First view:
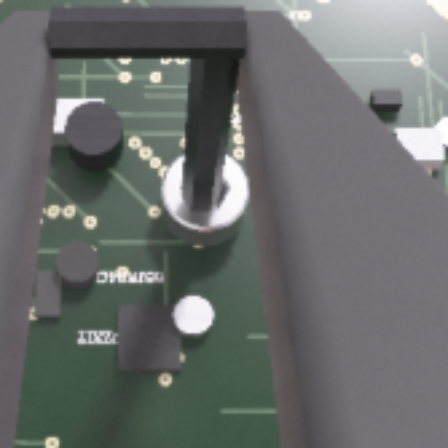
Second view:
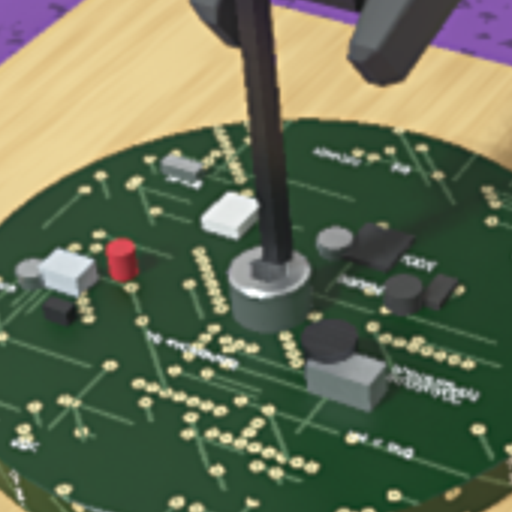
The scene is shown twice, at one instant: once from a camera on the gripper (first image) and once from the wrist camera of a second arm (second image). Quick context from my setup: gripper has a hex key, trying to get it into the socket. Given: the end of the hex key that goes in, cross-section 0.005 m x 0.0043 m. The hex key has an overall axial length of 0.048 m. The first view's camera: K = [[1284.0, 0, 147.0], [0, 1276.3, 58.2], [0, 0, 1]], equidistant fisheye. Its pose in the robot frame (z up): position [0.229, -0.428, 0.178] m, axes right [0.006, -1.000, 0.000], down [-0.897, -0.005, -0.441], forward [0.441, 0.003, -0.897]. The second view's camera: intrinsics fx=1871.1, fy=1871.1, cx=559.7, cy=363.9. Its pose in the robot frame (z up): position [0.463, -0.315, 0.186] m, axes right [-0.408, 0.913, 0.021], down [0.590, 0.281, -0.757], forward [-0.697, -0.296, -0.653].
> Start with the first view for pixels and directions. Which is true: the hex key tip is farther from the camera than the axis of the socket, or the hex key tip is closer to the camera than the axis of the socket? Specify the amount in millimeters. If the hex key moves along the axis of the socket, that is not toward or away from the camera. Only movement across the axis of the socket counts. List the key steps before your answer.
The first view: tip at (200, 196), socket at (205, 187)
The second view: tip at (278, 256), socket at (268, 268)
Let g be the gap along the axis, d the offset away from the first view's camera, and s the offset to the right in the first view
s ≈ -0.6 mm
In the first view it looks -1.1 mm out along the axis: 0.35 g + 0.94 d = -1.1
In the second view it looks 1.5 mm out along the axis: 0.79 g - 0.46 d + 0.4 s = 1.5
Solving: g = 1.3 mm, d = -1.6 mm
Final answer: Closer, 1.6 mm
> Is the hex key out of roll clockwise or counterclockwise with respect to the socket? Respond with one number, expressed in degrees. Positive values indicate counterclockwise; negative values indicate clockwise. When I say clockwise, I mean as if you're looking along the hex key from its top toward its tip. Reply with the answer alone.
0
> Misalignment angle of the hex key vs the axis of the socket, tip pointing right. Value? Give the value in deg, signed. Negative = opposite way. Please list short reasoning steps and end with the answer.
Tip at (200, 196)
30 mm back along its center line: (210, 100)
If it were straight, that would be at (210, 100)
The difference has a component of 0.0 px right
At about 9.4 px/mm, that's 0.0 / 9.4 = 0.0 mm
Its top leans asin(0.0 / 30) = 0° that way
Final answer: 0
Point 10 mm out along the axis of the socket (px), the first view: (209, 159)
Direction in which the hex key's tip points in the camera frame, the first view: [0.00, 0.44, 0.90]
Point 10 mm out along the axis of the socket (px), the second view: (262, 211)
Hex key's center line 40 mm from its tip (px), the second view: (254, 7)
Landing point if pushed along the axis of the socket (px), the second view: (279, 263)
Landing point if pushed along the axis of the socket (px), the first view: (199, 199)
